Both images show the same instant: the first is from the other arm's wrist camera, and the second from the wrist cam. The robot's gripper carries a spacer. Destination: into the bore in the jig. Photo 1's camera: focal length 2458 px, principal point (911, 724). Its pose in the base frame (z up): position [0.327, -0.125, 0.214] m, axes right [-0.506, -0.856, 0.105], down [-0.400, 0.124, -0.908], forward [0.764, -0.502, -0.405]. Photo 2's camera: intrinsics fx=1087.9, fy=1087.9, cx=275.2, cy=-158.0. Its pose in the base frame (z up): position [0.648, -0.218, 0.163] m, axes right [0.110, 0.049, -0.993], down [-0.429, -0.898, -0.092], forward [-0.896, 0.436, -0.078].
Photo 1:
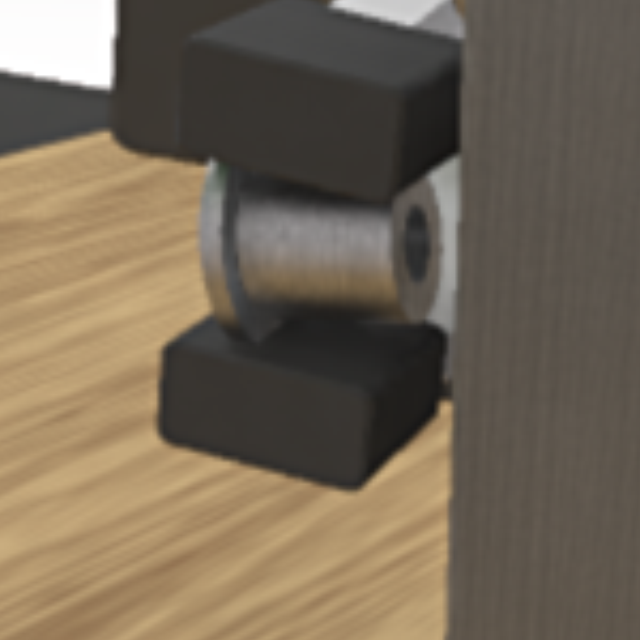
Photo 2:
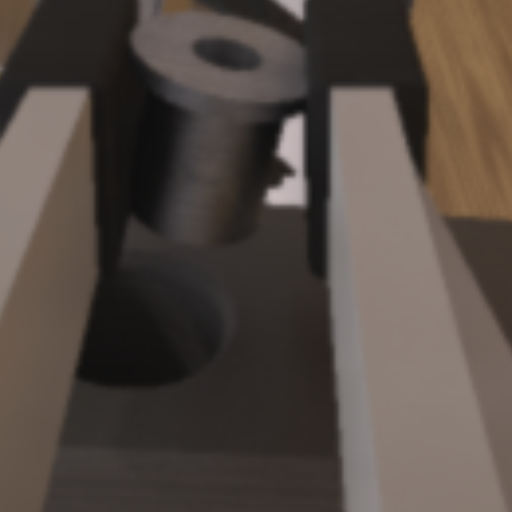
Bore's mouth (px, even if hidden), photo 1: (528, 189)
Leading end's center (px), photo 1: (417, 244)
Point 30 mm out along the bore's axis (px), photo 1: (212, 144)
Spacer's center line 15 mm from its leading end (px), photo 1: (257, 240)
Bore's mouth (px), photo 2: (132, 313)
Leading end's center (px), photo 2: (192, 204)
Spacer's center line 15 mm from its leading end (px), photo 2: (224, 66)
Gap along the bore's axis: 8.3 mm
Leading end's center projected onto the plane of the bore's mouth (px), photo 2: (185, 277)
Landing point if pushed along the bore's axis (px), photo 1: (506, 257)
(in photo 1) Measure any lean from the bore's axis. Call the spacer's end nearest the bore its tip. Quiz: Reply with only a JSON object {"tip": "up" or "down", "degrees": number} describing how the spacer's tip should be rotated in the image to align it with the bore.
{"tip": "down", "degrees": 7}
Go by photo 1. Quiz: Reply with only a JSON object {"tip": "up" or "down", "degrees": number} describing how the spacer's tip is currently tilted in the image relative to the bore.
{"tip": "up", "degrees": 7}
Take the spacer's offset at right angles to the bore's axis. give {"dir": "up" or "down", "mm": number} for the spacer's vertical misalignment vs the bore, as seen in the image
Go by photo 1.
{"dir": "down", "mm": 6.2}
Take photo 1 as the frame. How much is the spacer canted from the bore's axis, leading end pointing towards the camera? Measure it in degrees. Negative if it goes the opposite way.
1
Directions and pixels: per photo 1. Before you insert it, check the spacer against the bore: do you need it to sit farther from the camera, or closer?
Farther
